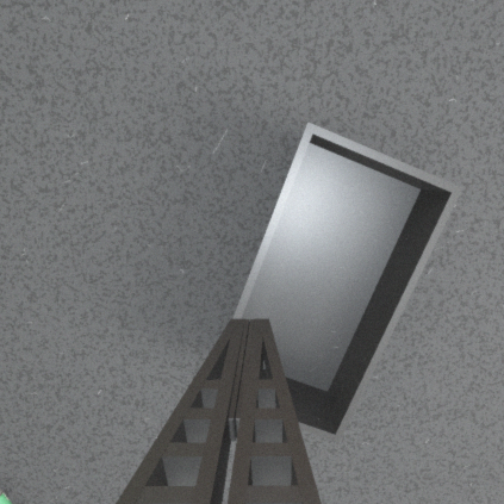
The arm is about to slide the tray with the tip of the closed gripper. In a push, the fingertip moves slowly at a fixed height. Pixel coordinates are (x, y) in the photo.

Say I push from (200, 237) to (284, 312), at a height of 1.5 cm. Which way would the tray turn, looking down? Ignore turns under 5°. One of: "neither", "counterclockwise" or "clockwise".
counterclockwise
